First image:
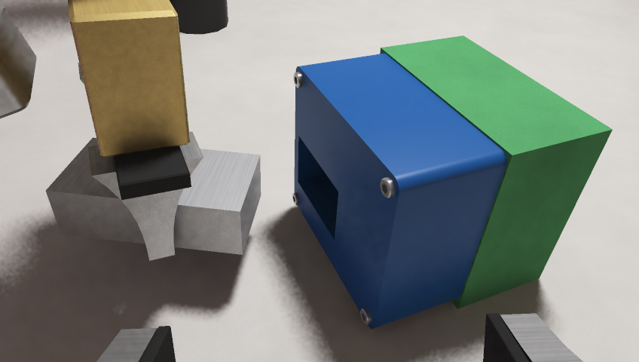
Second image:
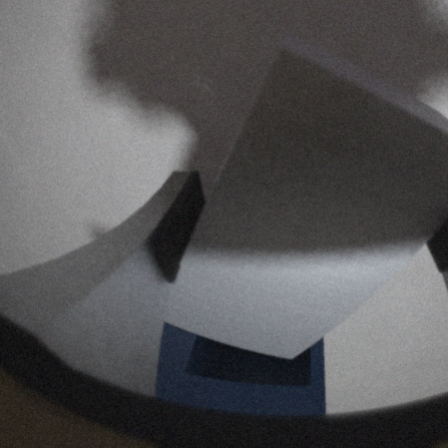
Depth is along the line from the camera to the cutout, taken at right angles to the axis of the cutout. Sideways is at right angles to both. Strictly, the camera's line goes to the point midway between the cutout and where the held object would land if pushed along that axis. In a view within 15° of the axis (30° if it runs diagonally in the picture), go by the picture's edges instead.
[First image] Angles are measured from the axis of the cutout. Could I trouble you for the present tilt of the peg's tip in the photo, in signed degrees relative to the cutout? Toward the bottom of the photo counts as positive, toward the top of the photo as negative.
+20°

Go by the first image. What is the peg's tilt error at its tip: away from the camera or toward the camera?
The tip is off by 22° toward the camera.

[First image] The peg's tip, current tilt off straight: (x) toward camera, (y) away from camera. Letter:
x

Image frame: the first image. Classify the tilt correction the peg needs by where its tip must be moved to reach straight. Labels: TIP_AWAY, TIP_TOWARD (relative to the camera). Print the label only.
TIP_AWAY

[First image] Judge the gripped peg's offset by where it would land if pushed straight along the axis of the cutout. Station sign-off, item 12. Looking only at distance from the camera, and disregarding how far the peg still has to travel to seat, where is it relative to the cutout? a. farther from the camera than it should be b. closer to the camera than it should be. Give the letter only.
b
